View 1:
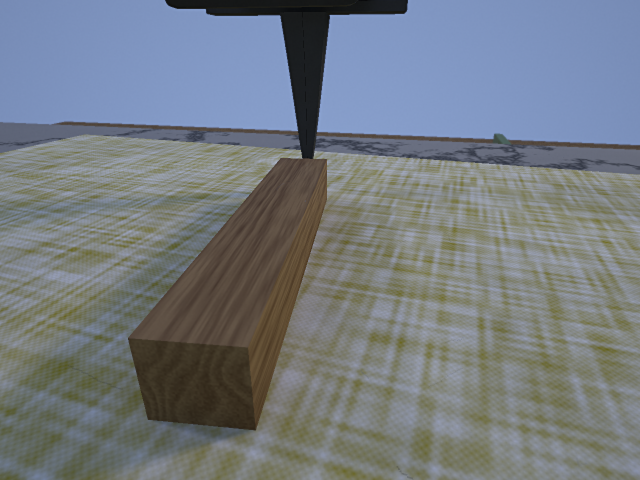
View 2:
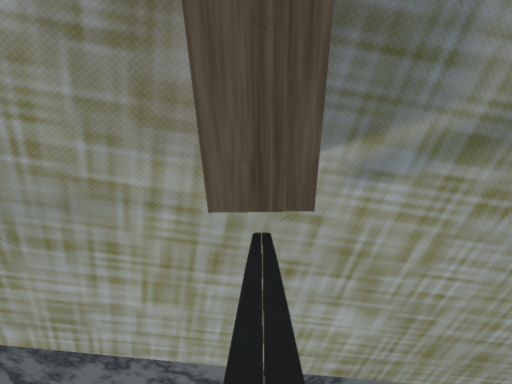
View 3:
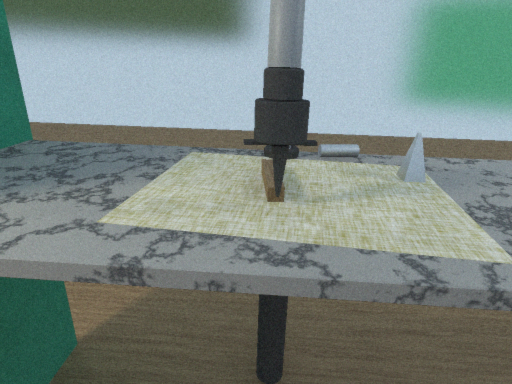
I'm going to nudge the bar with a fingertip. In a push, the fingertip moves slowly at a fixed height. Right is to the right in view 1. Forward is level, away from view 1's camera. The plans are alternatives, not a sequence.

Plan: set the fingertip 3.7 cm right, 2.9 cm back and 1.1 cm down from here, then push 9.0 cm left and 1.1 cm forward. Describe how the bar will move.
It slides, and turns counterclockwise by about 35° (seen from above).

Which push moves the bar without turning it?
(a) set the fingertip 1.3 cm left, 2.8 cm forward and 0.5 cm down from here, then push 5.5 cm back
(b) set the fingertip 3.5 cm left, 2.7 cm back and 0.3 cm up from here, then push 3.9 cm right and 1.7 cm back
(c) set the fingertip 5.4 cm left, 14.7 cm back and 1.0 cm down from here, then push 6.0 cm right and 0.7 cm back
(a)

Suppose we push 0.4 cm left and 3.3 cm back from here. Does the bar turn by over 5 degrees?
No

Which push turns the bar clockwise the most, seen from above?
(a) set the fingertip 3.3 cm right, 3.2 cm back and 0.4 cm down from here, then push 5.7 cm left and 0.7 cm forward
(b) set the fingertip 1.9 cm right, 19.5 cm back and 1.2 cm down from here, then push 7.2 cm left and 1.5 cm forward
(b)
